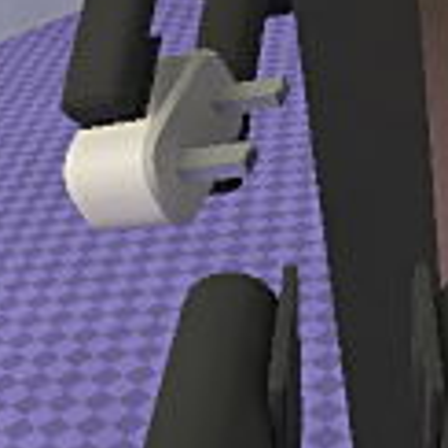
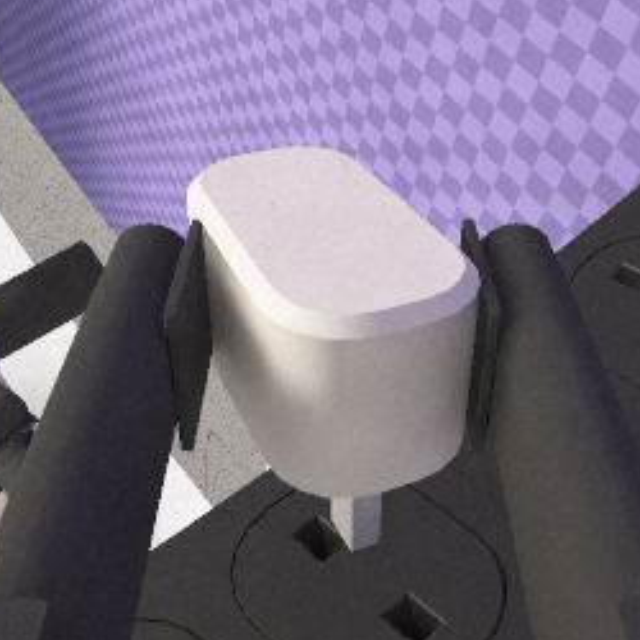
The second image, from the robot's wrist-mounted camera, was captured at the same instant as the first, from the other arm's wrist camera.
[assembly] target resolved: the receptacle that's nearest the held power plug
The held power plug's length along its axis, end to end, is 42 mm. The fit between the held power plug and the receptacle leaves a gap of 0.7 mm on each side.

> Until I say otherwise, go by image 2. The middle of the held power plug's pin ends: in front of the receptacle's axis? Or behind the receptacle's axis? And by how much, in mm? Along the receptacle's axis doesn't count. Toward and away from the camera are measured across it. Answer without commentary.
Behind, 4.6 mm

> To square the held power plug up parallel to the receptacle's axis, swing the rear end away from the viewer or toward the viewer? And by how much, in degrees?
Toward, 4.6°

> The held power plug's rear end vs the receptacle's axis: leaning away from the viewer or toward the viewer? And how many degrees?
Away, 4.6°

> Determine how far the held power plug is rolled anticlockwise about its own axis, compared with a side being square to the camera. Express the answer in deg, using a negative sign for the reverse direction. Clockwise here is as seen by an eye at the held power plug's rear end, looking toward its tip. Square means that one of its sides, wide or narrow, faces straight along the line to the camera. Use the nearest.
23.0

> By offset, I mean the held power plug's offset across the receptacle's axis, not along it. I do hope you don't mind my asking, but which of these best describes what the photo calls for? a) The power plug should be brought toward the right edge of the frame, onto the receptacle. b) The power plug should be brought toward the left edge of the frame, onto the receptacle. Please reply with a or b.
a

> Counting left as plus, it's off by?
2.4 mm

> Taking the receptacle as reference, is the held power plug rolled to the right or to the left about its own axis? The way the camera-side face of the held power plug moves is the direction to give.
Left

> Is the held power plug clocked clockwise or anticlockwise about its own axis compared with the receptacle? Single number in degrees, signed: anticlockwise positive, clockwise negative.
-15.6

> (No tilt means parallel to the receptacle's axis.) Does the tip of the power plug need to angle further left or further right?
Further right

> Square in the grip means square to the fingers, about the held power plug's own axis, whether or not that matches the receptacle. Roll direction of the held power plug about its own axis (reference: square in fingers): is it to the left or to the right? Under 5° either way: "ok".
Right

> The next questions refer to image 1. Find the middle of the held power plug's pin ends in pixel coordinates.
(268, 123)

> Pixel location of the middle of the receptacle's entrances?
(366, 117)

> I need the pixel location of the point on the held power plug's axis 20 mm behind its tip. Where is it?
(192, 134)

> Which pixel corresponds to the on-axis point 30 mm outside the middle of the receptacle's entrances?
(239, 111)

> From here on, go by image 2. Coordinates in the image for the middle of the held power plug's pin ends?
(322, 481)

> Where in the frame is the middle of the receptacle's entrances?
(364, 577)

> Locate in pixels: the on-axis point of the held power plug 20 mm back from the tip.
(321, 371)

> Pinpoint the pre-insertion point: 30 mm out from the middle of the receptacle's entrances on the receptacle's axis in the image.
(334, 458)

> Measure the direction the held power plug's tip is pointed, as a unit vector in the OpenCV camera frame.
[0.00, 0.89, 0.45]

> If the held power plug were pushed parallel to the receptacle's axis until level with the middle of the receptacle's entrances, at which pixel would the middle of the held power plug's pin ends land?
(343, 558)

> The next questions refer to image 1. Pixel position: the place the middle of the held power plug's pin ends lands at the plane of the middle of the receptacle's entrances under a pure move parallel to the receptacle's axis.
(358, 128)

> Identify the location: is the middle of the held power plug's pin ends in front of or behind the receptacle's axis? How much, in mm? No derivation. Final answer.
In front, 4.6 mm
